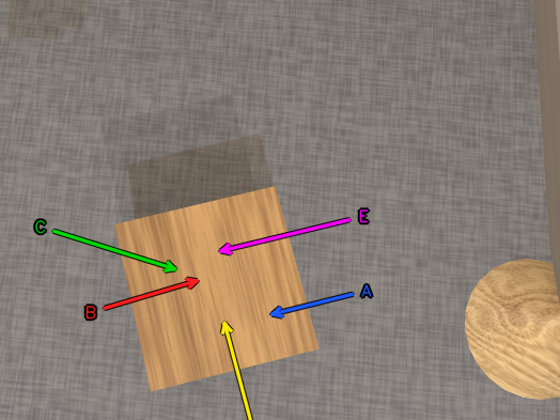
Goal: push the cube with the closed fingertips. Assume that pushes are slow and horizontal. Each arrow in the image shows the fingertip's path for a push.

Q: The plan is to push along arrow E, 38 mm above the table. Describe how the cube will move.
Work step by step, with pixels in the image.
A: The push goes from (349, 219) to (221, 250).
In the image, it goes mostly left.
The center of mass is at (215, 290).
The push's line passes above the center of mass.
Pushing left, above the center of mass, turns it counterclockwise.
Answer: It slides, and turns counterclockwise by about 20° (seen from above).
